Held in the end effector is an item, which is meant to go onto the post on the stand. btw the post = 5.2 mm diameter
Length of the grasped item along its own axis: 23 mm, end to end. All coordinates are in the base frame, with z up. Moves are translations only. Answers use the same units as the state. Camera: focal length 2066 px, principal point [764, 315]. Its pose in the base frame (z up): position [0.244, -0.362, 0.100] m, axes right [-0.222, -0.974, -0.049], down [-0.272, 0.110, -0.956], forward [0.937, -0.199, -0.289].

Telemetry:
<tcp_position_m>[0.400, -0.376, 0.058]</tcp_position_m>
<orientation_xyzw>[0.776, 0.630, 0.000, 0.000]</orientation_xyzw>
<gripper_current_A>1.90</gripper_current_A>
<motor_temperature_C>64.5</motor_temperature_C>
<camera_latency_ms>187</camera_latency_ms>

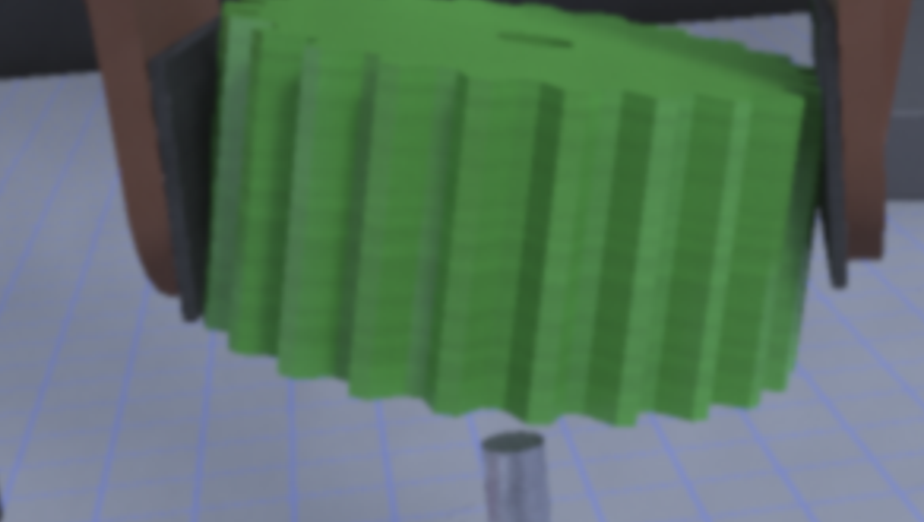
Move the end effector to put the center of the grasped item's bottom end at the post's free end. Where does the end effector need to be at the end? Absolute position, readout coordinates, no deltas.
[0.403, -0.376, 0.048]
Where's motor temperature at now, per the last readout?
64.5 C
